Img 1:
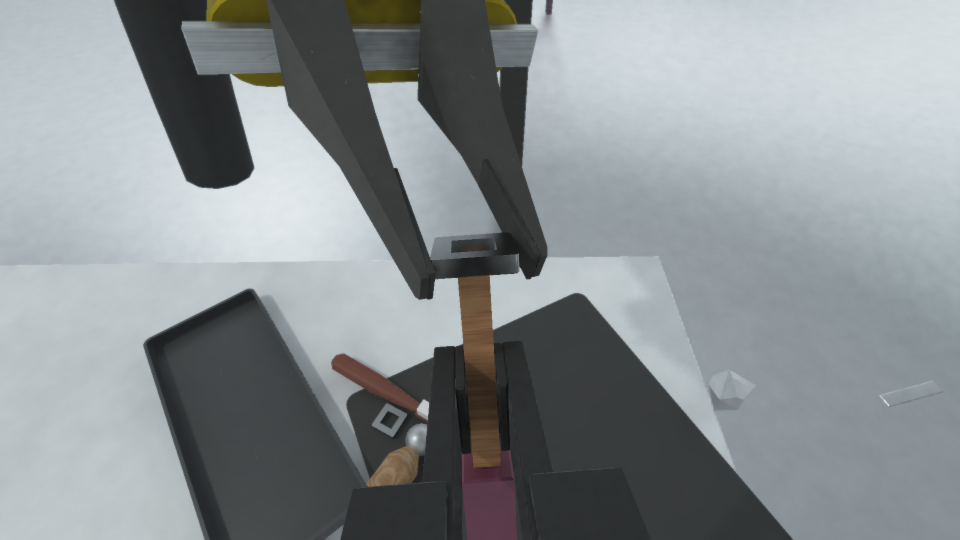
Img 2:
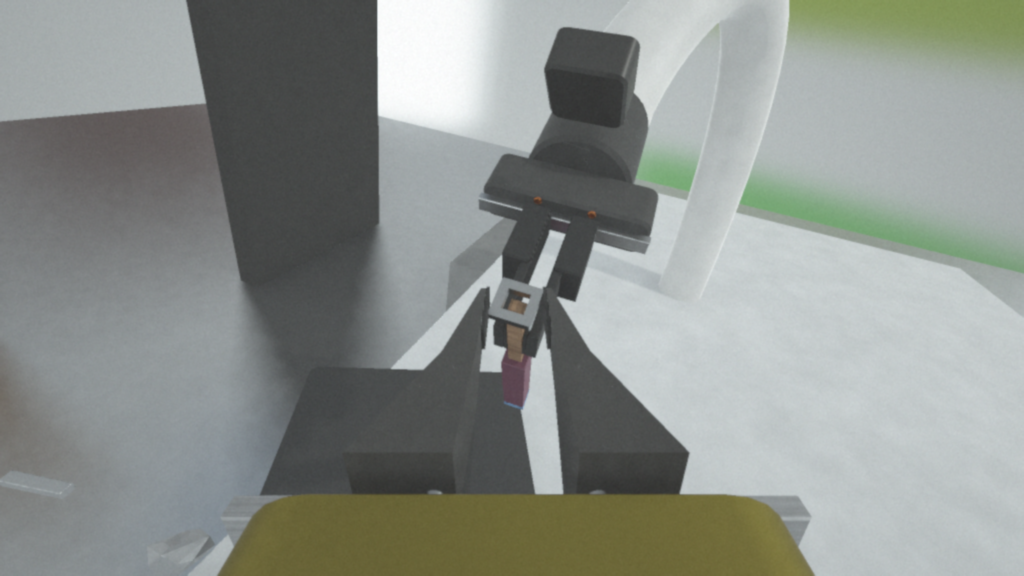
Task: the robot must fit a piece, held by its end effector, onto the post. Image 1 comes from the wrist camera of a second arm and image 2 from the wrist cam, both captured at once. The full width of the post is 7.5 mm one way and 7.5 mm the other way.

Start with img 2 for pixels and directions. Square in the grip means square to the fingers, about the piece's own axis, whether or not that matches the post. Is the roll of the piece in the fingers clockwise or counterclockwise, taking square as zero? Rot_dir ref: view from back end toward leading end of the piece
clockwise

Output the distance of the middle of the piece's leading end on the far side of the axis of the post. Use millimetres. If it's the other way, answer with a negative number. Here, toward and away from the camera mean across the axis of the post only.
+0.1

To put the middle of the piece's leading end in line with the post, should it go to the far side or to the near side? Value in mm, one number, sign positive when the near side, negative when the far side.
+0.1

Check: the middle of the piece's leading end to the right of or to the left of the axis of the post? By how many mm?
left, 0.5 mm

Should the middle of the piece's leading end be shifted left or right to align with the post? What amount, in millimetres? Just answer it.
right, 0.5 mm

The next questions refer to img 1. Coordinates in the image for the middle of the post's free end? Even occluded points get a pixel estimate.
[472, 263]

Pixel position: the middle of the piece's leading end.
[474, 263]

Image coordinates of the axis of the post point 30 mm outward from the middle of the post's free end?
[463, 133]

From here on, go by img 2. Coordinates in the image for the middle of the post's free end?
[517, 306]

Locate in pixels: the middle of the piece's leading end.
[516, 306]

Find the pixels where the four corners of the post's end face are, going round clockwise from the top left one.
[513, 300], [523, 303], [520, 312], [510, 309]

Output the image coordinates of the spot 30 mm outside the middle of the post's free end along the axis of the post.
[517, 270]

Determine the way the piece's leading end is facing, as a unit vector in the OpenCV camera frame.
[0.00, 0.51, 0.86]

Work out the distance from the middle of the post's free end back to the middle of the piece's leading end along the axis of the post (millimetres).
0.2 mm

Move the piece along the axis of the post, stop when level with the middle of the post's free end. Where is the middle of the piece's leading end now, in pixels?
[516, 306]

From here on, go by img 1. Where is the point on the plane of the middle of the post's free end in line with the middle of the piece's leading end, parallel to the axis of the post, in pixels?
[474, 263]
